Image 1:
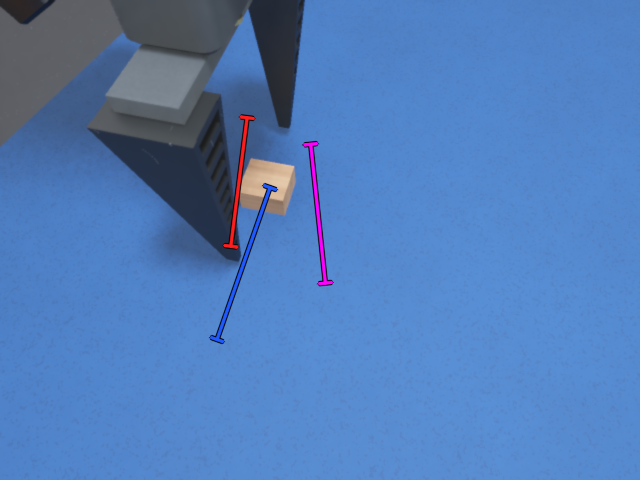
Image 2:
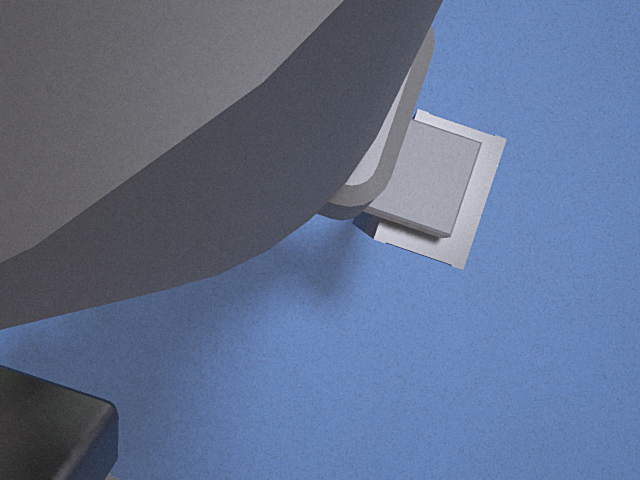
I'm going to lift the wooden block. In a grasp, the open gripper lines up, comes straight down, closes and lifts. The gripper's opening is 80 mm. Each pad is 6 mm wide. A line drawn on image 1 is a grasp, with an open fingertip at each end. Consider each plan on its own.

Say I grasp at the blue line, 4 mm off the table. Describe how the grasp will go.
A finger hits the wooden block on the way in.

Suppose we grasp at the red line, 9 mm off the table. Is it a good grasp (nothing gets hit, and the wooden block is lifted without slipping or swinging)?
No.

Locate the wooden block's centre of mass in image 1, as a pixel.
(267, 186)
